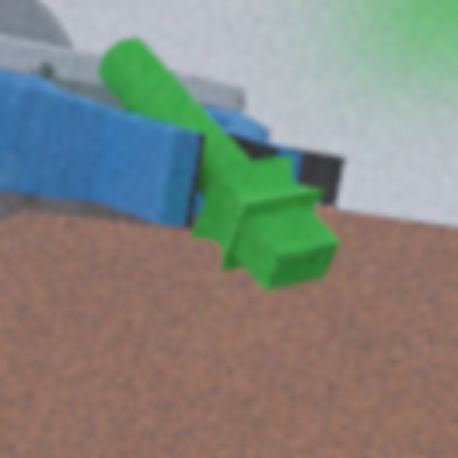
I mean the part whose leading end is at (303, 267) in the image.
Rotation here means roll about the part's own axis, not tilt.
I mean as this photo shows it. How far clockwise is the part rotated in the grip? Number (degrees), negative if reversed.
-10

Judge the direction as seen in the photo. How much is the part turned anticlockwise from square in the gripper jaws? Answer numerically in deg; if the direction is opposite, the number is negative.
10

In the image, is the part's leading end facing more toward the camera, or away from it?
Toward
